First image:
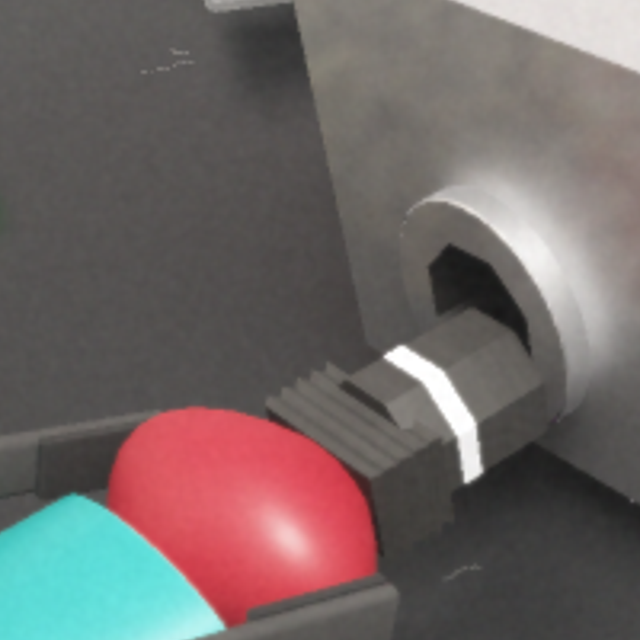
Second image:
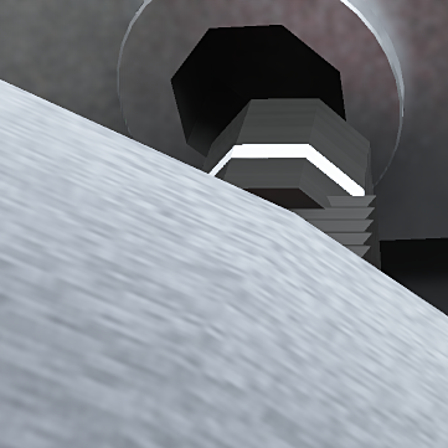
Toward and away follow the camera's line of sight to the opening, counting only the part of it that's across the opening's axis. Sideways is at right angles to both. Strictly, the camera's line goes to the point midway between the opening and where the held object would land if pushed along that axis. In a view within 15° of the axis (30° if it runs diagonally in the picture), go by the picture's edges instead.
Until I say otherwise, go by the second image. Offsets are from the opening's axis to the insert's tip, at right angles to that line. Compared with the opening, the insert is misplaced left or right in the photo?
Right
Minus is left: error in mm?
7.0 mm
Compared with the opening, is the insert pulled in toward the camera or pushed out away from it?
Pushed out
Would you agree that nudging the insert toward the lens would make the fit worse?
No
